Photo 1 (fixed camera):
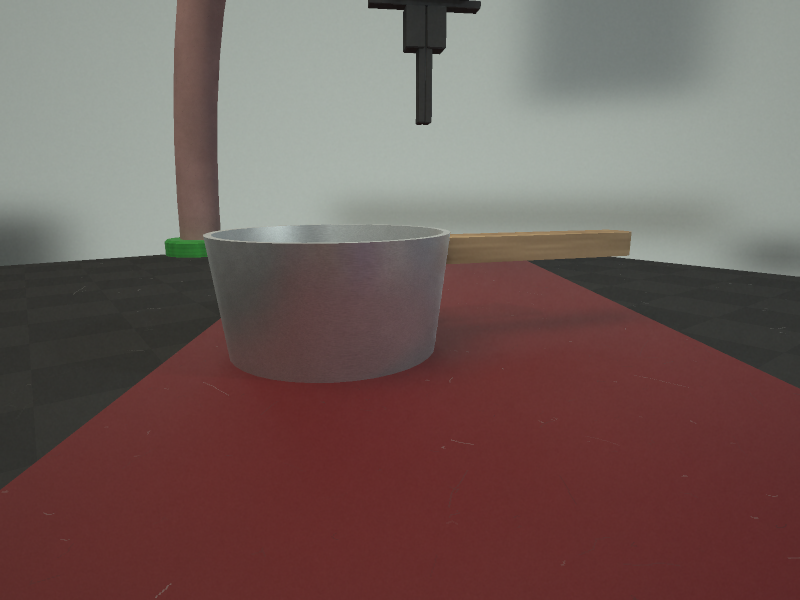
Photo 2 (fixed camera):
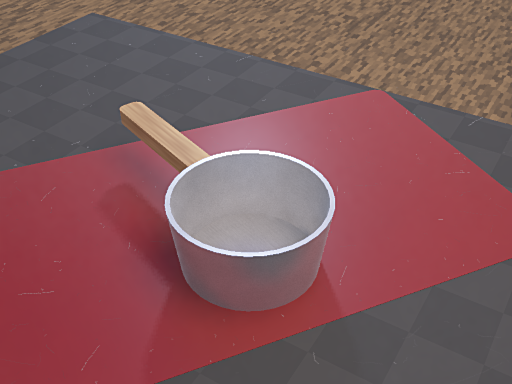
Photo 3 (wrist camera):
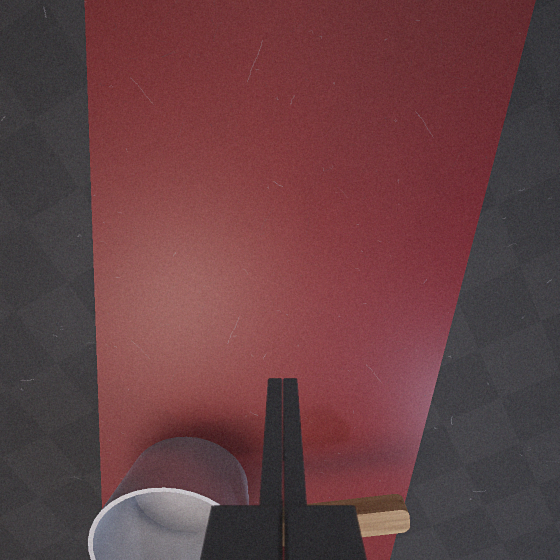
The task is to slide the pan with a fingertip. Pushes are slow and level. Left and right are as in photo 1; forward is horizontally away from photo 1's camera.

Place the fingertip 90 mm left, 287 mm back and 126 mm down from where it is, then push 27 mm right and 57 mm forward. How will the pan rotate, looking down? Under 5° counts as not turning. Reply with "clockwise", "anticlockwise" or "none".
none
